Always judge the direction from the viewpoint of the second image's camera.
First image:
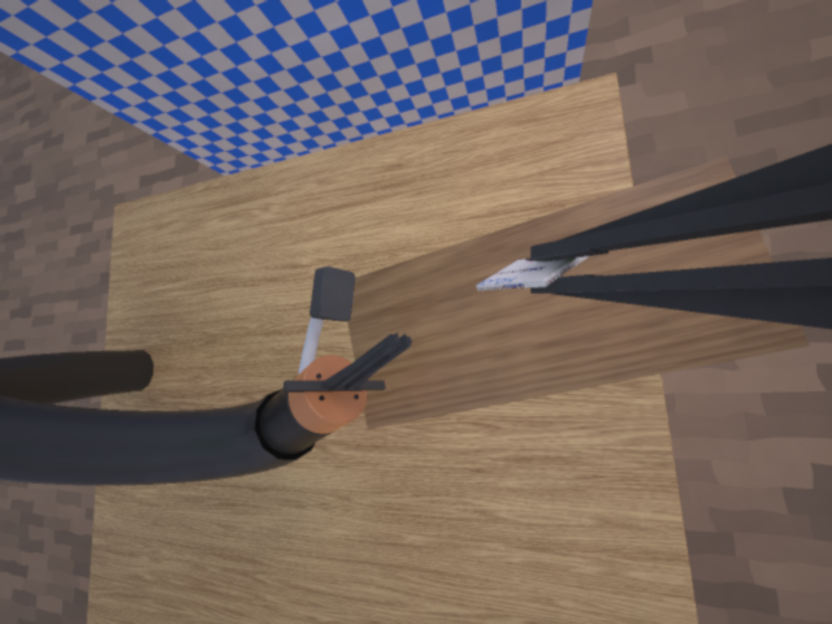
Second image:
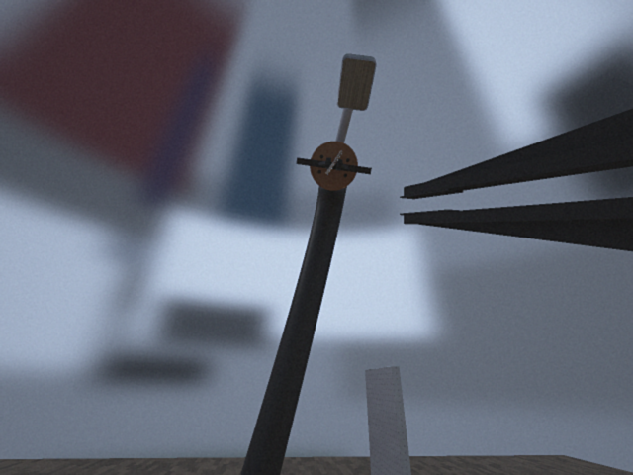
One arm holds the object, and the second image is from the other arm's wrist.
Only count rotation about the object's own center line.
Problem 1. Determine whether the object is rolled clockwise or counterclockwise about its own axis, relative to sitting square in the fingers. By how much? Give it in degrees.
27 degrees clockwise
